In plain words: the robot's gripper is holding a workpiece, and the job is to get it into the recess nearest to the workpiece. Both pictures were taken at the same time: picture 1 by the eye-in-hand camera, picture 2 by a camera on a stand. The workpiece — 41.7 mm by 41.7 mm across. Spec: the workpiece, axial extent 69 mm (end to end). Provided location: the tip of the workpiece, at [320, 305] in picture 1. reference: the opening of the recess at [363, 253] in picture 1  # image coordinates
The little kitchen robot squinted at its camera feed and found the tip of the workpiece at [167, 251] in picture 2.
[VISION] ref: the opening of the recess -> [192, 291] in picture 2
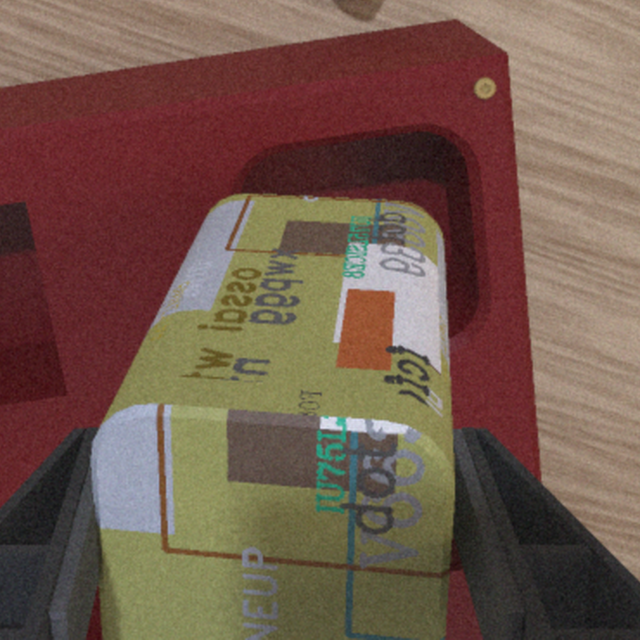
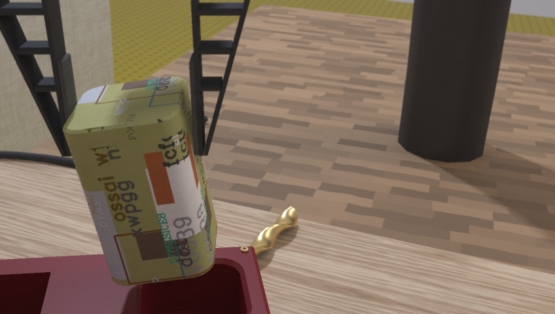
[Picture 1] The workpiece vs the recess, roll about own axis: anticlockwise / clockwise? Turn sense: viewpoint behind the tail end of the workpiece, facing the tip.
clockwise
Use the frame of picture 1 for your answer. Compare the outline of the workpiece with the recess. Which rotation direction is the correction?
Counterclockwise
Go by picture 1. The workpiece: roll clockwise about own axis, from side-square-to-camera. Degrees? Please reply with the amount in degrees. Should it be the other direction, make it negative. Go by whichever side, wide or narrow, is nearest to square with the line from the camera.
-9
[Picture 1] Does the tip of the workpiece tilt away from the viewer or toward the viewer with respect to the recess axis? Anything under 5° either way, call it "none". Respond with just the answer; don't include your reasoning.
none
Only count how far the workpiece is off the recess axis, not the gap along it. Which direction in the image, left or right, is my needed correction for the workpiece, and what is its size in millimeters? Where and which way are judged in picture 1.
Right, 10 mm
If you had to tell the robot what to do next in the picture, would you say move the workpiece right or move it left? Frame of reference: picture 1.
I'd say move it right.
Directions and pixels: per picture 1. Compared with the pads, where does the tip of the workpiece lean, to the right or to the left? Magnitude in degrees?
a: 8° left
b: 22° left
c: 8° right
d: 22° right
c
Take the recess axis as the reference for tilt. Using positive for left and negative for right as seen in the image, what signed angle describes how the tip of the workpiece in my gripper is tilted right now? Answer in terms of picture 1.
-11°
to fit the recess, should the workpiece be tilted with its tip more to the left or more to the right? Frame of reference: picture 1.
left
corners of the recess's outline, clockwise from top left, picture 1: [233, 161], [465, 126], [485, 339], [266, 372]
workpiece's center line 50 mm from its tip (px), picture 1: [287, 473]
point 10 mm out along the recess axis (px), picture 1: [370, 272]
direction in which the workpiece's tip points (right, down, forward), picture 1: [0.14, -0.33, 0.93]
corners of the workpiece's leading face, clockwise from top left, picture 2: [129, 229], [216, 218], [211, 275], [111, 287]
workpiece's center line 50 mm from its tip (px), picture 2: [139, 147]
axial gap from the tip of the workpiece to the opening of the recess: 22 mm
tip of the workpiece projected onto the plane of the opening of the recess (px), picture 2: [168, 292]
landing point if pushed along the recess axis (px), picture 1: [310, 261]
